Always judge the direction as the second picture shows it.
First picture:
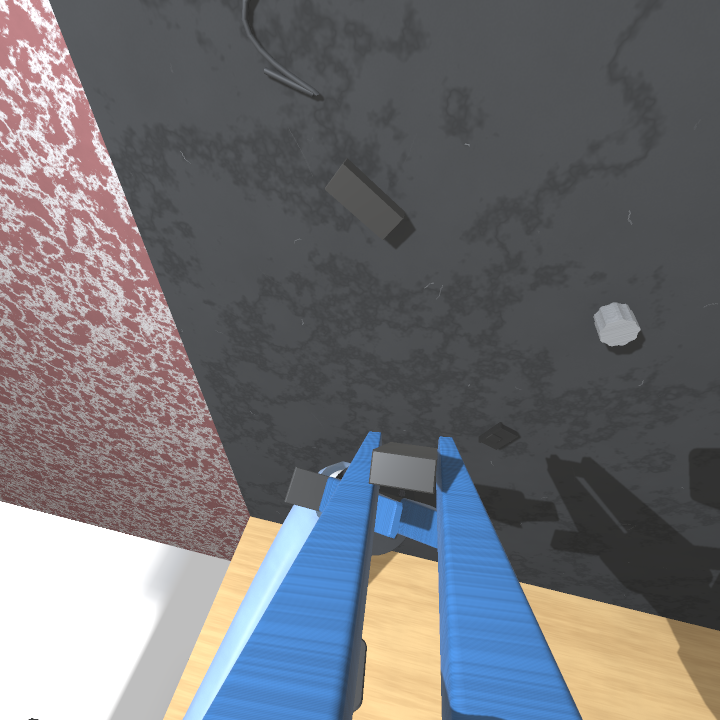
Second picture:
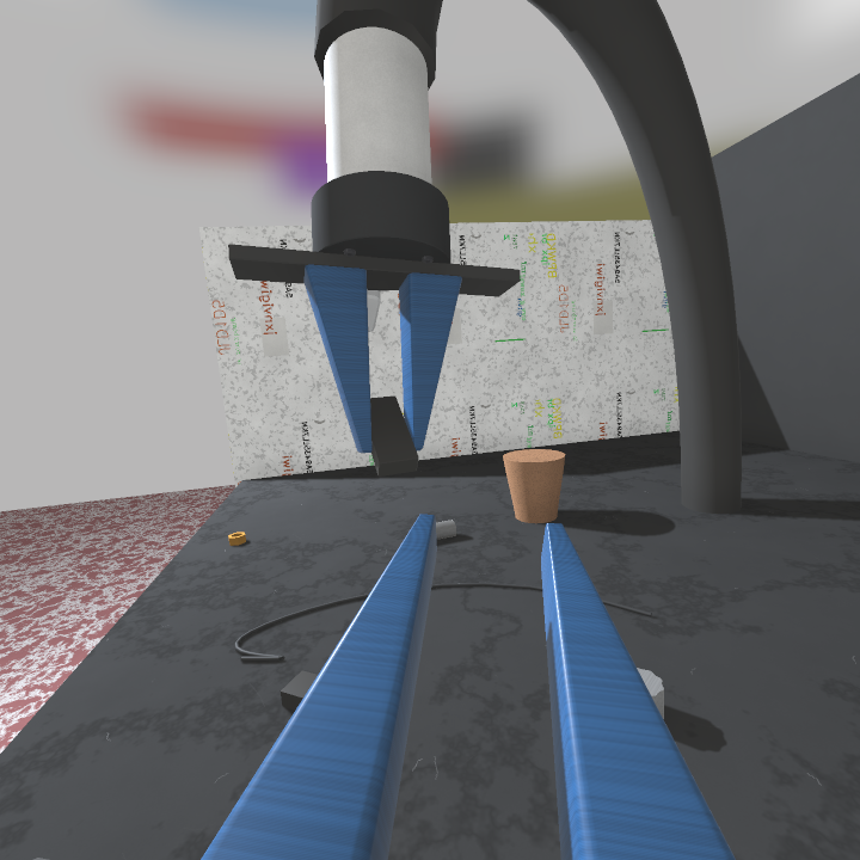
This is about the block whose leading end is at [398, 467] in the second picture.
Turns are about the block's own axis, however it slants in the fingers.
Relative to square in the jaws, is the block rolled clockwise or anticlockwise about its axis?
anticlockwise

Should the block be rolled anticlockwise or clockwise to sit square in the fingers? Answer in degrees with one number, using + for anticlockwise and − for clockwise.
-3
